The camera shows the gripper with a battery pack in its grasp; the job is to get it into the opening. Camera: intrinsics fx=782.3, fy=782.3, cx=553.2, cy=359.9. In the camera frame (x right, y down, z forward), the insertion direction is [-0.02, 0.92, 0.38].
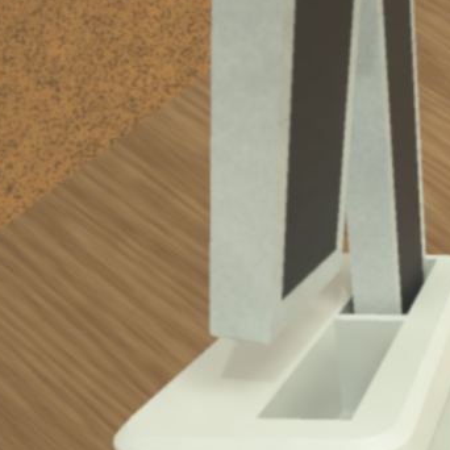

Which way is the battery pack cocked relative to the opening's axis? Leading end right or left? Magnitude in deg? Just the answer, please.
9 degrees left
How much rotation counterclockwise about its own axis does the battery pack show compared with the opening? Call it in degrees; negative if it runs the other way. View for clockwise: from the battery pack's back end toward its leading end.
-1
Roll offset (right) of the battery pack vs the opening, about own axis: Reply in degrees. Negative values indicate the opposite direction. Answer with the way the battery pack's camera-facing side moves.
-1
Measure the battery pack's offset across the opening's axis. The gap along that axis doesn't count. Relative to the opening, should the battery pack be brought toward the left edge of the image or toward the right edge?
It should be brought toward the right edge.
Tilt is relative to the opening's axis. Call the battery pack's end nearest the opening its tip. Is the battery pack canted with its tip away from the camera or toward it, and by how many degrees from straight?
Tip away from the camera, 4°
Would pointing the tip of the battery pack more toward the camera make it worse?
No
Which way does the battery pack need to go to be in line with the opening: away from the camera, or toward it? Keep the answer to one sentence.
It needs to go toward the camera.
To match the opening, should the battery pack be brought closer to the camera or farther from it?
Closer
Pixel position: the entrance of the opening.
(341, 362)
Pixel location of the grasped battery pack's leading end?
(283, 300)
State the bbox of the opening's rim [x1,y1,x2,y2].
[255, 319, 404, 420]
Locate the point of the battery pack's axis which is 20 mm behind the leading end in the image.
(290, 164)
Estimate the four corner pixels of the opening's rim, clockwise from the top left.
(333, 319), (404, 320), (351, 420), (255, 418)
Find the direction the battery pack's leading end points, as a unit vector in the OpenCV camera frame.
[-0.18, 0.90, 0.39]
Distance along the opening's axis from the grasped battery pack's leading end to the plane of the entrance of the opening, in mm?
9 mm
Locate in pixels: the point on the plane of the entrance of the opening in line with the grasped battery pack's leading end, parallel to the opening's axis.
(291, 358)
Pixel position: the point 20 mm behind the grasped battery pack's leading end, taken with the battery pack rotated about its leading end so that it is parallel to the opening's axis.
(267, 161)
